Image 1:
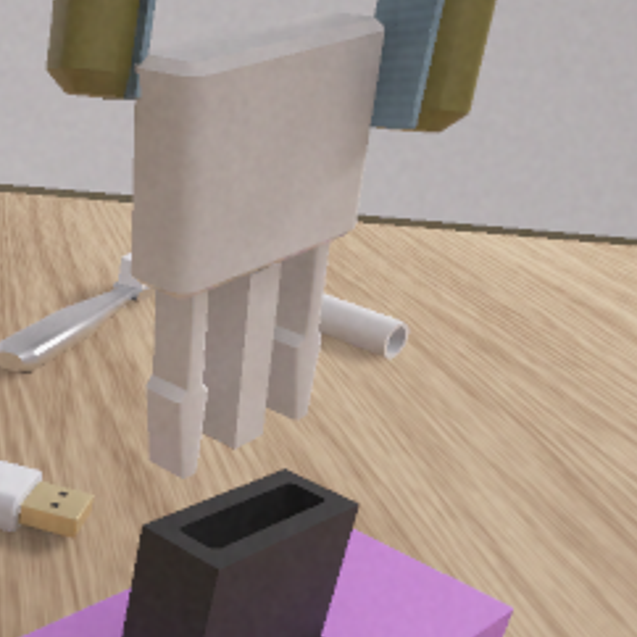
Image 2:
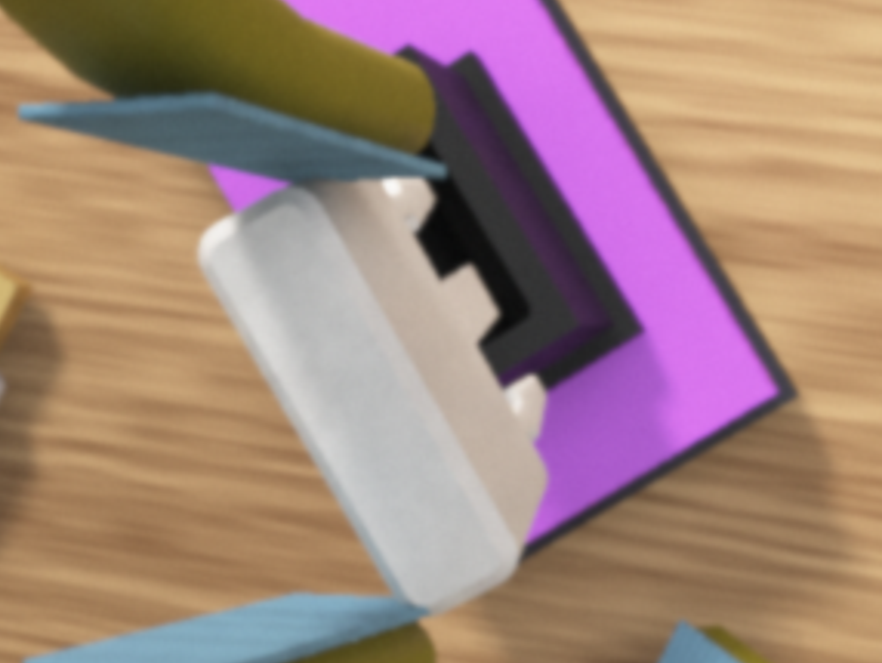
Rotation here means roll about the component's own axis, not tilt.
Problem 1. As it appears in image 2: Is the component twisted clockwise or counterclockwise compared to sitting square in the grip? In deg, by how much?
counterclockwise, 28°
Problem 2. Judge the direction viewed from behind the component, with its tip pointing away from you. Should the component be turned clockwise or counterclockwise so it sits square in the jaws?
clockwise
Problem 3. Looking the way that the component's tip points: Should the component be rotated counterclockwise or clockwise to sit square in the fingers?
clockwise
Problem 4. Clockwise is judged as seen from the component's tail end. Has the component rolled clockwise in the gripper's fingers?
no
